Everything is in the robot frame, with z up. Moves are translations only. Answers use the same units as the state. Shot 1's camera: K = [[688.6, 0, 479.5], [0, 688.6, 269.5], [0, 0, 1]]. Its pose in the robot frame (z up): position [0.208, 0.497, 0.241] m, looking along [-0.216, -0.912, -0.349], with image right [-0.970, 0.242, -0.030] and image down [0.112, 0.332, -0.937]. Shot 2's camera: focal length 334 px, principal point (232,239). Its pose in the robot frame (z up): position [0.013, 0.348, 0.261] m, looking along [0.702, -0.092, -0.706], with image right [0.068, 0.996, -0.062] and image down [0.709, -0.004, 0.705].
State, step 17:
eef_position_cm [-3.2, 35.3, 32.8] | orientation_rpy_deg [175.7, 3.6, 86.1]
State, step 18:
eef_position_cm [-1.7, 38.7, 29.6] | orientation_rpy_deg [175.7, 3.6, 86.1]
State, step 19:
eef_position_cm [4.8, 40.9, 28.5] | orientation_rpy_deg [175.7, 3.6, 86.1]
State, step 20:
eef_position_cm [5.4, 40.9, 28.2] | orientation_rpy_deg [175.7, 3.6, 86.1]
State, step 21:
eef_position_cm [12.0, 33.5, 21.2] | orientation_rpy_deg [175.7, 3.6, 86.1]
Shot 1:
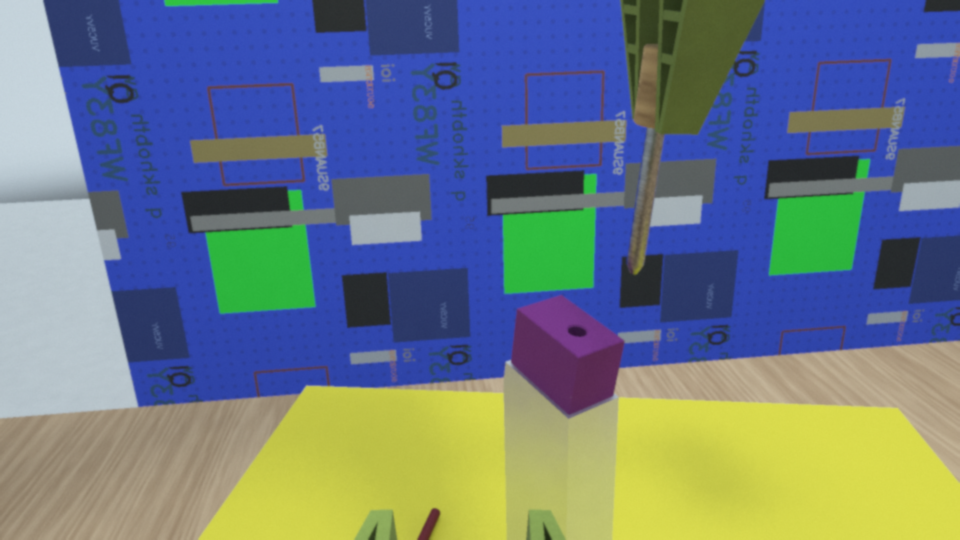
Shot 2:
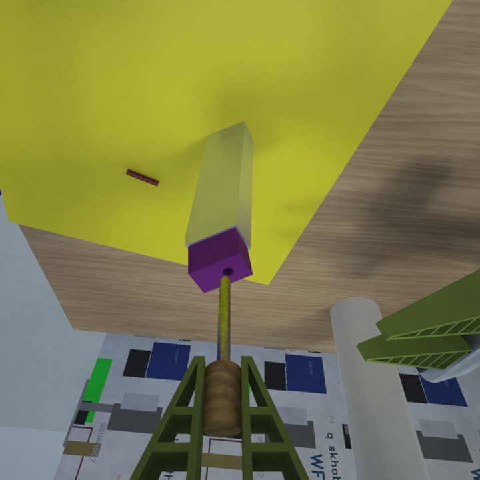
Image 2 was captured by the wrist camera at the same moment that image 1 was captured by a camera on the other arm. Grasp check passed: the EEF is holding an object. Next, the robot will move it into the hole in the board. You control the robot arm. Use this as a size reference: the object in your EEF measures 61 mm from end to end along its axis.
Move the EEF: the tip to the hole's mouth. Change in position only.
[1.6, -0.1, -1.6]
